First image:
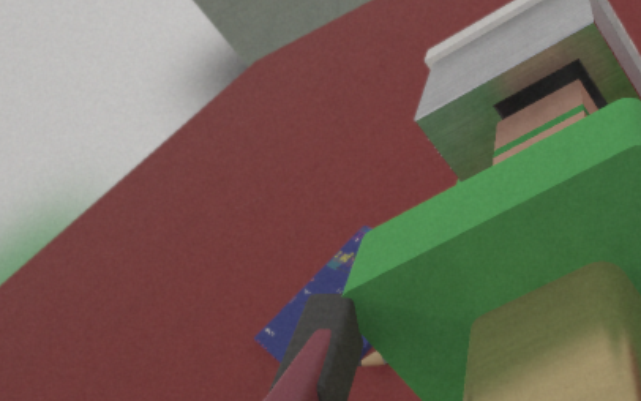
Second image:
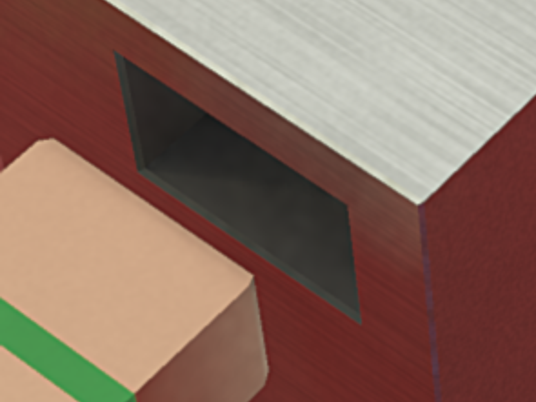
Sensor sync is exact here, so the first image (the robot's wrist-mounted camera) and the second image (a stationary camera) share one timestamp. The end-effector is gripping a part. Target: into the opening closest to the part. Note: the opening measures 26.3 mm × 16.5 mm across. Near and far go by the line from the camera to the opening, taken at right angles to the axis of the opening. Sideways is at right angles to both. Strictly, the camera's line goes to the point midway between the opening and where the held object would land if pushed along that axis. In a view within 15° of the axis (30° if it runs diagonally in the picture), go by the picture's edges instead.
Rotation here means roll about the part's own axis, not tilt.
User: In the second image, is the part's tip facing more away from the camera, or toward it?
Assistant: Away
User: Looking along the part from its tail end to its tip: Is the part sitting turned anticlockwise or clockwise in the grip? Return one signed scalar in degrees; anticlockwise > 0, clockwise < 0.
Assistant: 29
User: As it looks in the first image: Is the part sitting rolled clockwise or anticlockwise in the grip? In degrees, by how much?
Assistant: Anticlockwise, 29°
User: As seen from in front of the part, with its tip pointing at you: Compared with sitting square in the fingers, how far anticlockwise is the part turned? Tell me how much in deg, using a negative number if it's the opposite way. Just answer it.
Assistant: -29
